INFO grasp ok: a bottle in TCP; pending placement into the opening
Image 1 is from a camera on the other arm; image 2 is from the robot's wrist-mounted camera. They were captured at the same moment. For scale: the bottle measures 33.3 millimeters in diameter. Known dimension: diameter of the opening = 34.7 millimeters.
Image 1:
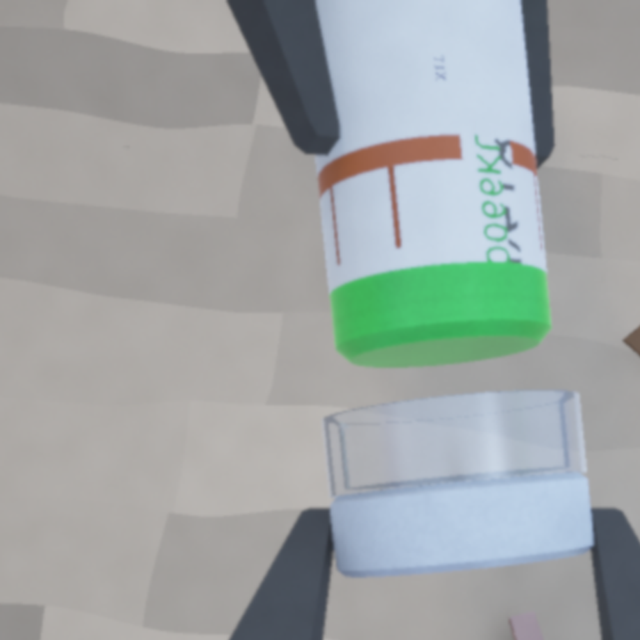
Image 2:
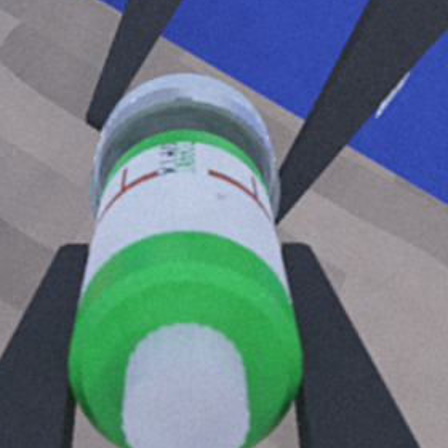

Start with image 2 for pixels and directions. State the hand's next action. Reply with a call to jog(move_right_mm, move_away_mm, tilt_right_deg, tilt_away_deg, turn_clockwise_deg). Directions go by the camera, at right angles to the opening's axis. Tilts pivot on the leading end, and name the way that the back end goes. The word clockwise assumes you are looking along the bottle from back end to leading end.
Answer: jog(0.0, 0.0, 0, 0, 0)
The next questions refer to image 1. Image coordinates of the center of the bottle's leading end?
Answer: [444, 352]
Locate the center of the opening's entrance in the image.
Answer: [450, 408]
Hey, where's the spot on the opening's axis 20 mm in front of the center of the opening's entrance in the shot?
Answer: [437, 278]
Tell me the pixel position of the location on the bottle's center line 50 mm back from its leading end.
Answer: [412, 26]
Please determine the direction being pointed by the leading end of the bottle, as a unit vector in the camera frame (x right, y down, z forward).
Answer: [0.10, 0.99, 0.02]
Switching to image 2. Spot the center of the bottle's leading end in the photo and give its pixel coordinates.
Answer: [184, 207]
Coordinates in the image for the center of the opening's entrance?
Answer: [184, 192]
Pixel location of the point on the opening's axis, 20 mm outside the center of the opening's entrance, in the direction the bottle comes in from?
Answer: [185, 228]
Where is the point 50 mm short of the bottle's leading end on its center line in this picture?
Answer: [185, 319]
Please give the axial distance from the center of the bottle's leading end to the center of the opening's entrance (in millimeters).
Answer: 8.5 mm
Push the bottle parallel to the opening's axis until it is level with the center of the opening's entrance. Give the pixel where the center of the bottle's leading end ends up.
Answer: [184, 192]
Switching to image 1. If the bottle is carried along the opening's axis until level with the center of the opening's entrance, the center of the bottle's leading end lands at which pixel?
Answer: [450, 408]
